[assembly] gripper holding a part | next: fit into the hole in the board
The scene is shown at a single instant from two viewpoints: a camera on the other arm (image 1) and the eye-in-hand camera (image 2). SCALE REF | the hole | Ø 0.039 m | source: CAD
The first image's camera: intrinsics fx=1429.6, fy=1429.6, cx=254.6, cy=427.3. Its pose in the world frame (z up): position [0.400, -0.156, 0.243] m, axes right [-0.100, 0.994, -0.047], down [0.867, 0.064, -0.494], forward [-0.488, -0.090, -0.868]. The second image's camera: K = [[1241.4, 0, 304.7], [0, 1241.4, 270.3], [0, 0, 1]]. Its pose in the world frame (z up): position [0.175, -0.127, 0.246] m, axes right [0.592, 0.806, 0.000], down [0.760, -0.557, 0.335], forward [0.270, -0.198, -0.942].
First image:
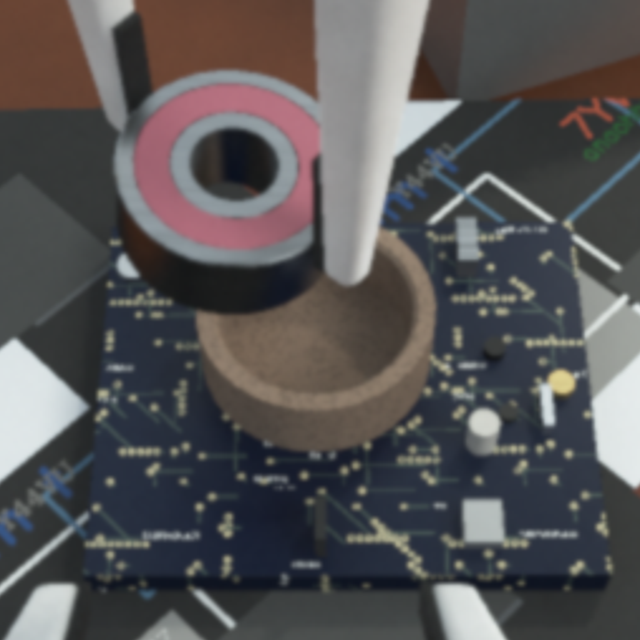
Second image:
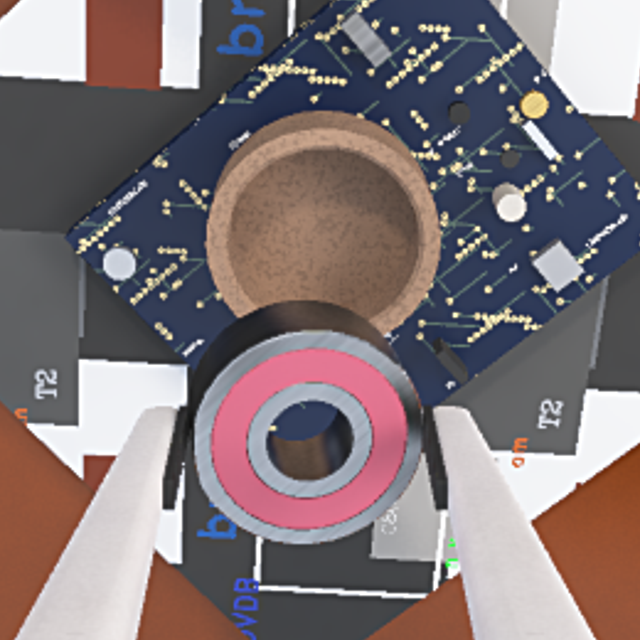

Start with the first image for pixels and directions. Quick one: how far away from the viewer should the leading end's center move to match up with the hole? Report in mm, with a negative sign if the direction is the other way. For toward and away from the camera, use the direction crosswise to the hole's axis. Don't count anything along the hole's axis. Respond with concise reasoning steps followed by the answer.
The first image: leading end at (228, 218), hole at (315, 306)
The second image: leading end at (297, 403), hole at (323, 243)
Let g be the gap along the axis, d the offset away from the first image's camera, and s the offset to the right in the first image
s ≈ -14.8 mm
In the first image it looks 15.4 mm out along the axis: 0.57 g + 0.82 d + 0.04 s = 15.4
In the second image it looks 27.7 mm out along the axis: 0.32 g - 0.71 d - 0.63 s = 27.7
Solving: g = 39.6 mm, d = -8.0 mm
So: 8.0
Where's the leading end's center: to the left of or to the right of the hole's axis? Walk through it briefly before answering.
Leading end at (228, 218), hole at (315, 306)
Gap along the axis ≈ 40.0 mm
Pushed straight in, it lands at (241, 345)
Its miss has a component of 75.5 px to the left
Scale that way ≈ 5.1 px/mm
Offset = 75.5 / 5.1 = 14.8 mm
So: left
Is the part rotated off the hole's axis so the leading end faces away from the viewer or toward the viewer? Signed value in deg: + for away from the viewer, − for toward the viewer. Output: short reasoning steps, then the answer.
If it were straight, the part would be seen about 38° from end-on
It's seen about 34° from end-on
Its rear end leans 38 - 34 = 4° toward the viewer, so its leading end points away from the viewer
So: 4
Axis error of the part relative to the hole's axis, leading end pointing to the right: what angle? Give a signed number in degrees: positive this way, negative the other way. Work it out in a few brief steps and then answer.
Leading end at (228, 218)
10 mm back along its center line: (232, 183)
If it were straight, that would be at (225, 180)
The difference has a component of 7.1 px to the right
At about 6.08 px/mm, that's 7.1 / 6.08 = 1.2 mm
Its rear end leans asin(1.2 / 10) = 7° that way, so its leading end points to the left
So: -7
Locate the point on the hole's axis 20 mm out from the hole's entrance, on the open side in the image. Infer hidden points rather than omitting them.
(314, 245)
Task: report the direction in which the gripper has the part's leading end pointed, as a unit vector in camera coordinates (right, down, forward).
[-0.07, 0.43, 0.90]
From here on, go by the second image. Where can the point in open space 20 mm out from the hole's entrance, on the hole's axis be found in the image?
(324, 277)
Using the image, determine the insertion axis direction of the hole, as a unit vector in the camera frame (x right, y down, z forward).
[0.00, -0.34, 0.94]
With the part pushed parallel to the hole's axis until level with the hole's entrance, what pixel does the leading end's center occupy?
(299, 318)
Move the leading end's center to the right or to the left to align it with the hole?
right
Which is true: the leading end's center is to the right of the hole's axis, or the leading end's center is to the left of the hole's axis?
left
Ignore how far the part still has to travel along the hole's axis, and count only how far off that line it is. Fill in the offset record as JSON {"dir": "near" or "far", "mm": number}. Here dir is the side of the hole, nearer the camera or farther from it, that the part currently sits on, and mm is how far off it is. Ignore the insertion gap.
{"dir": "far", "mm": 16.1}
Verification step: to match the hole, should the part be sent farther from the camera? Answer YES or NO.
NO
